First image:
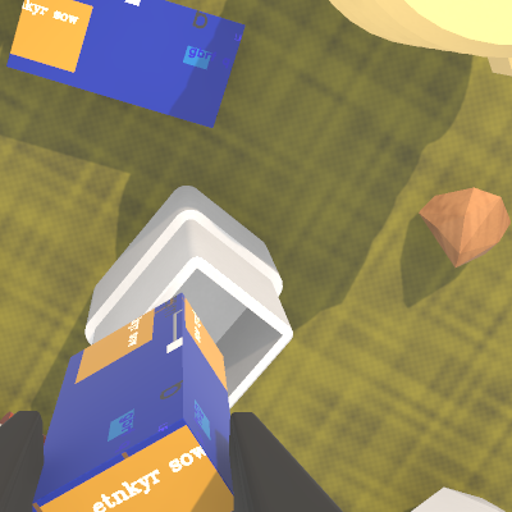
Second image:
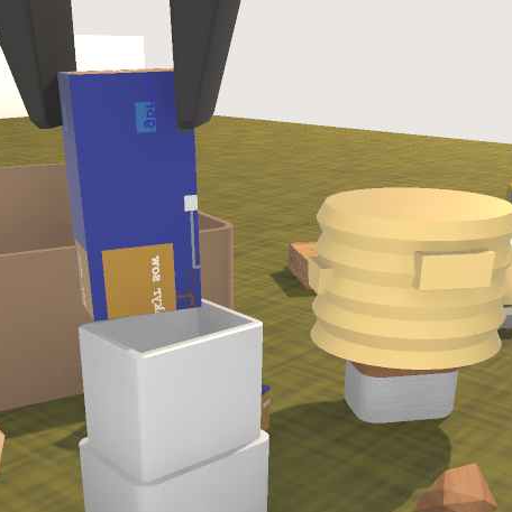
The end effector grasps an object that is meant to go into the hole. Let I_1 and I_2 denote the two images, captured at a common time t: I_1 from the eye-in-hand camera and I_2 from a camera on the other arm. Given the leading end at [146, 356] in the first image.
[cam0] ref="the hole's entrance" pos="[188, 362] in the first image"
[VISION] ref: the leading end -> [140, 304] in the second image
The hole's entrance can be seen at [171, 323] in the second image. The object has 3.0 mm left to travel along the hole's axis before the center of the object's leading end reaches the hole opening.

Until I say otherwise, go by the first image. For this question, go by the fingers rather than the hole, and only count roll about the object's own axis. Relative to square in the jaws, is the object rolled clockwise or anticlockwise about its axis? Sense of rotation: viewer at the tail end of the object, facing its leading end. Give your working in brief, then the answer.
Across its leading end, its midline runs from [91, 388] to [202, 324]
Square in the fingers, that would run from [81, 356] to [212, 356]
So it's rolled about 32° anticlockwise
Answer: anticlockwise
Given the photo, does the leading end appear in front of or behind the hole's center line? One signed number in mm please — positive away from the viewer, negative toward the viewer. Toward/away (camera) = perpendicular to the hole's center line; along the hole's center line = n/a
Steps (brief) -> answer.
The first image: leading end at [146, 356], hole at [188, 362]
The second image: leading end at [140, 304], hole at [171, 323]
Let g be the gap along the axis, d the offset away from the first image's camera, and s the offset to the right in the first image
s ≈ -7.2 mm
In the first image it looks -1.6 mm out along the axis: 0.39 g + 0.92 d + 0.05 s = -1.6
In the second image it looks 4.2 mm out along the axis: 0.94 g - 0.32 d - 0.08 s = 4.2
Solving: g = 3.0 mm, d = -2.6 mm
Answer: -2.6
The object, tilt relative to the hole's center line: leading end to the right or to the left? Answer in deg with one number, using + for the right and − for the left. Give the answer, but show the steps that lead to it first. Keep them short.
Leading end at [146, 356]
30 mm back along its center line: [138, 443]
If it were straight, that would be at [144, 441]
The difference has a component of 5.7 px to the left
At about 7.16 px/mm, that's 5.7 / 7.16 = 0.8 mm
Its tail end leans asin(0.8 / 30) = 2° that way, so its leading end points to the right
Answer: +2
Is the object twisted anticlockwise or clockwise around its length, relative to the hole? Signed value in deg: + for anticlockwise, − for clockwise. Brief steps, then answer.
Across its leading end, its midline runs from [91, 388] to [202, 324]
Matched to the hole, that would run from [106, 403] to [188, 308]
So it's rolled about 19° clockwise
Answer: -19
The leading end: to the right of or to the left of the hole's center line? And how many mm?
7.2 mm left
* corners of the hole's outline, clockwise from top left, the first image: [196, 267], [283, 335], [179, 452], [94, 388]
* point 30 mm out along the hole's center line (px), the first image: [195, 446]
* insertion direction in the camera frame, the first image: [0.00, -0.18, 0.98]
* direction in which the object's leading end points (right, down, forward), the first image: [0.03, -0.18, 0.98]
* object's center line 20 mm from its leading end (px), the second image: [133, 209]
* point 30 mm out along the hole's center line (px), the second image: [167, 176]
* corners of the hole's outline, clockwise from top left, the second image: [87, 326], [197, 299], [254, 321], [140, 353]
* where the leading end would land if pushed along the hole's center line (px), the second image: [141, 318]
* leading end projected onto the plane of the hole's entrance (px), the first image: [146, 349]
